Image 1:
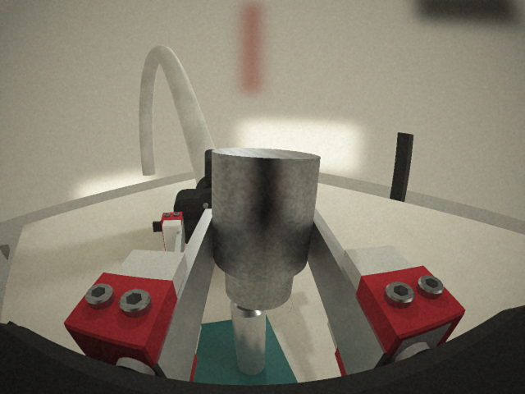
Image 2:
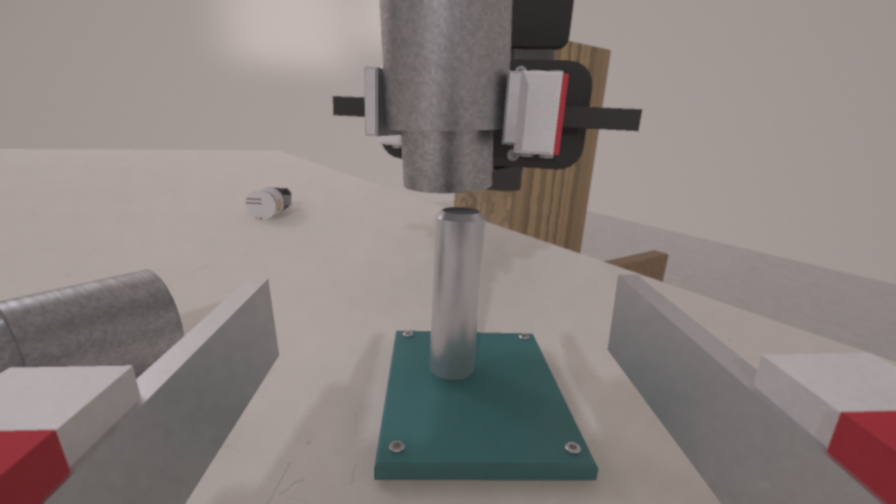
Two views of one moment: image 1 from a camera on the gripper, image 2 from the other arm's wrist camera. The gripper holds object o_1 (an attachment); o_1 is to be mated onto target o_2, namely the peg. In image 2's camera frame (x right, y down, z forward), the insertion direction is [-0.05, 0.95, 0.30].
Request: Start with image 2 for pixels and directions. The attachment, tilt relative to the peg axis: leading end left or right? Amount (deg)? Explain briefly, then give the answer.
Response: Leading end at (447,185)
30 mm back along its center line: (446,81)
If it were straight, that would be at (452,82)
The difference has a component of 6.0 px left
At about 3.43 px/mm, that's 6.0 / 3.43 = 1.7 mm
Its back end leans asin(1.7 / 30) = 3° that way, so its leading end points right
Answer: right, 3°

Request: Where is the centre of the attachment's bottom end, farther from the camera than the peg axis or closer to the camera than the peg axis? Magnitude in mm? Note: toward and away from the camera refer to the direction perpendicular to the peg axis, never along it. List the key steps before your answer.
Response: Image 2: leading end at (447,185), peg at (460,210)
Image 1: leading end at (258,288), peg at (247,301)
Let g be the gap along the axis, d the offset away from image 2's camera, and s the offset to the right in image 2
s ≈ -4.6 mm
In image 2 it looks 7.7 mm out along the axis: 0.98 g + 0.2 d = 7.7
In image 1 it looks 5.4 mm out along the axis: 0.71 g - 0.7 d - 0.1 s = 5.4
Solving: g = 7.7 mm, d = 0.8 mm
Answer: farther, 0.8 mm

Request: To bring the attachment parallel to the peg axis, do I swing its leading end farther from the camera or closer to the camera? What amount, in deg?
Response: closer, 2°
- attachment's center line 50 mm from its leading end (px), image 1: (265,168)
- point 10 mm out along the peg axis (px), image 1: (247,284)
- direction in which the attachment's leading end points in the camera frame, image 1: [-0.05, 0.96, 0.28]
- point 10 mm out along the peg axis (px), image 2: (462,178)
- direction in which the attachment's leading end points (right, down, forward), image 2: [0.01, 0.94, 0.33]
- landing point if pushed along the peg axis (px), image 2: (446,209)
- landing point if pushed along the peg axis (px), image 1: (258,301)
